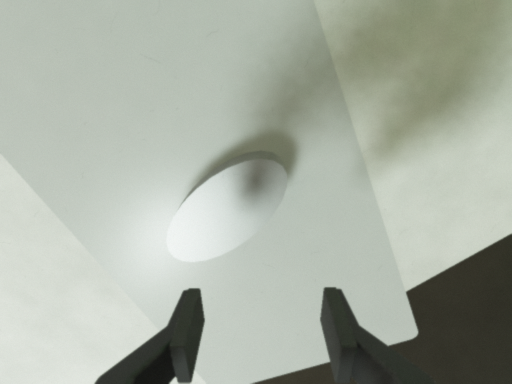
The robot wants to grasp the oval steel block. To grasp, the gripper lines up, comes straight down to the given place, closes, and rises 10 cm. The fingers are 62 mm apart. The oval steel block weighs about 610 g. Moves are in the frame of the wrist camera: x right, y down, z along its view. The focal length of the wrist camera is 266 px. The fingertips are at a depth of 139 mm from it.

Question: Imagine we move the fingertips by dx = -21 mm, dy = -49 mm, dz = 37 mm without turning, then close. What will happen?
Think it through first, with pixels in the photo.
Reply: Open fingertips: (182, 207) and (276, 206)
Their height above the table: 21 mm
Way in: clear.
Between the pads: nothing. They close 3 mm short of it.
Answer: The fingers miss it, and close on air.
